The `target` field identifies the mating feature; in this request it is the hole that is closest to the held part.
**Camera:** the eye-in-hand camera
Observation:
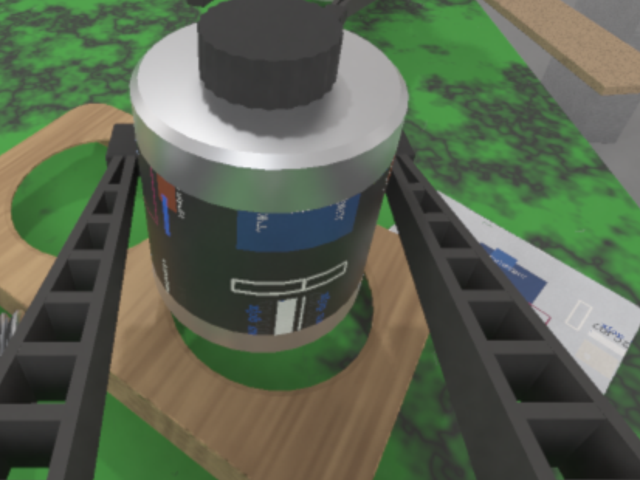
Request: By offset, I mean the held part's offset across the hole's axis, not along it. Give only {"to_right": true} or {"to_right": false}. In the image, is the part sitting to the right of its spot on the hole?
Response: {"to_right": false}
